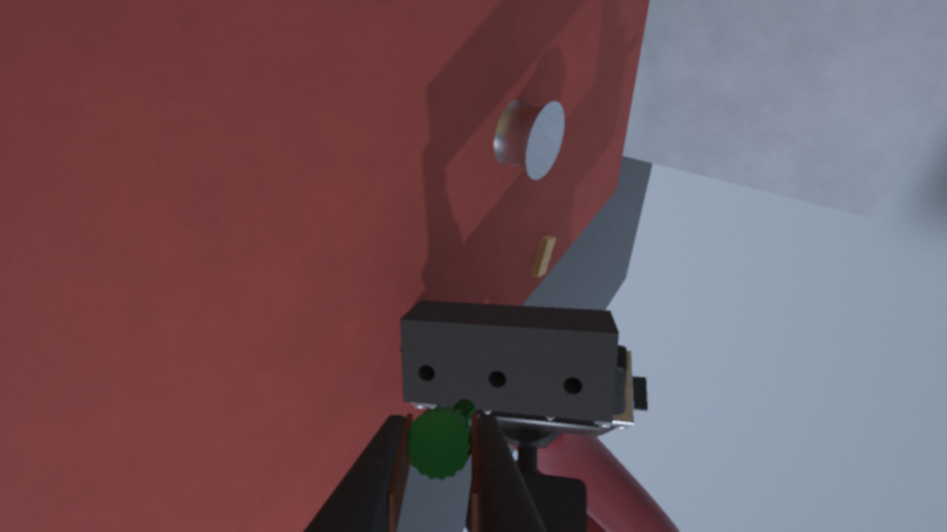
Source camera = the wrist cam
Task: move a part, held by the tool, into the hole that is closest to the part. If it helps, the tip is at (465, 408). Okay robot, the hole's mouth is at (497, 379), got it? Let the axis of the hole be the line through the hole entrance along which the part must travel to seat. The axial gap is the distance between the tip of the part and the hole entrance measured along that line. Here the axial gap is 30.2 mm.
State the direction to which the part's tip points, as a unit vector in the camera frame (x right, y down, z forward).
[0.16, 0.09, 0.98]
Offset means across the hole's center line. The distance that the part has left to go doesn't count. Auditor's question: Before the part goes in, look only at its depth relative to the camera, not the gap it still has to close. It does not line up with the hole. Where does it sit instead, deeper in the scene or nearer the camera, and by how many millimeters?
Nearer the camera, 3.2 mm
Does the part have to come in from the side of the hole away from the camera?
No
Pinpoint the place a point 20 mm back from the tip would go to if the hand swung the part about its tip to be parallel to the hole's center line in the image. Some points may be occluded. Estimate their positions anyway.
(448, 450)
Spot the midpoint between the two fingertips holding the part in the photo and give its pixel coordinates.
(442, 430)
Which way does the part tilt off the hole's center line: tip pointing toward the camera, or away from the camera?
away
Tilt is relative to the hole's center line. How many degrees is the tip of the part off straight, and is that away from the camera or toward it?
17°, away from the camera
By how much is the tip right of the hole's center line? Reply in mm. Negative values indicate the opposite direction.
-6.5
